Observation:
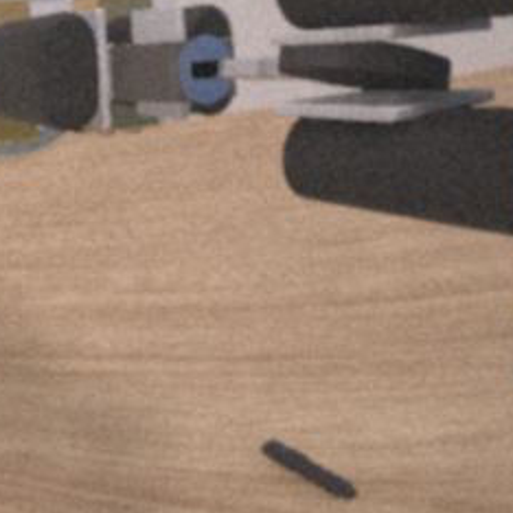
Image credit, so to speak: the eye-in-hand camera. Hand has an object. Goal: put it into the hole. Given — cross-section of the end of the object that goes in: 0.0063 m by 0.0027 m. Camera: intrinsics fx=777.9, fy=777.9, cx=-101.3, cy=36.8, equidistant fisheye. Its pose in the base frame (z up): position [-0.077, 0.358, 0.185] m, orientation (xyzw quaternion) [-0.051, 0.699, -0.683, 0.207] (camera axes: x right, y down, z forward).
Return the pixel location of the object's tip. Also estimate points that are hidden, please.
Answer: (223, 69)
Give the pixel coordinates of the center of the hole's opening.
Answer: (206, 69)
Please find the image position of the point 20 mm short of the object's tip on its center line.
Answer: (304, 68)
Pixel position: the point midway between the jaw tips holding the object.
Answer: (329, 67)
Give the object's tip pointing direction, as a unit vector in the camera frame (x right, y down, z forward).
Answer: [-0.26, 0.04, 0.97]
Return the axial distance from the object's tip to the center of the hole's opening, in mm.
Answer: 6.6
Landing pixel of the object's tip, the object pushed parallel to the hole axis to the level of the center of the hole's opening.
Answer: (200, 69)
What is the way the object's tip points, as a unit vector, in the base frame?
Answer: [0.59, -0.81, 0.03]
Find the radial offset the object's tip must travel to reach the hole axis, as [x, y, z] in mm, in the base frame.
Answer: [-1.0, -0.7, -0.3]
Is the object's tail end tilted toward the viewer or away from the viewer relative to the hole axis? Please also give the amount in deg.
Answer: 0.5° away
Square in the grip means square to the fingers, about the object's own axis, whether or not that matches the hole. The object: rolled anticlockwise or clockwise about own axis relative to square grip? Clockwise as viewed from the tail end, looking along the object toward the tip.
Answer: clockwise
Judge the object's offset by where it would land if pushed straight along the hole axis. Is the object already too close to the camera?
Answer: Yes
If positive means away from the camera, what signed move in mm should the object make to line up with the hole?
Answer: +1.2 mm
